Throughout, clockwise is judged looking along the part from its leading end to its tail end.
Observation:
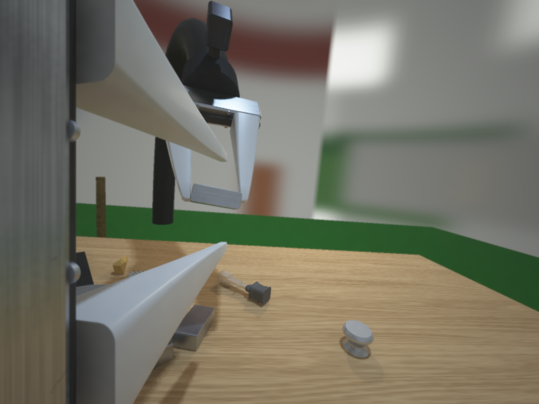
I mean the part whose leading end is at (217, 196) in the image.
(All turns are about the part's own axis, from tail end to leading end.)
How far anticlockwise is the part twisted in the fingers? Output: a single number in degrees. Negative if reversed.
-8
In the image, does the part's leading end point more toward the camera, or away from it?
Toward
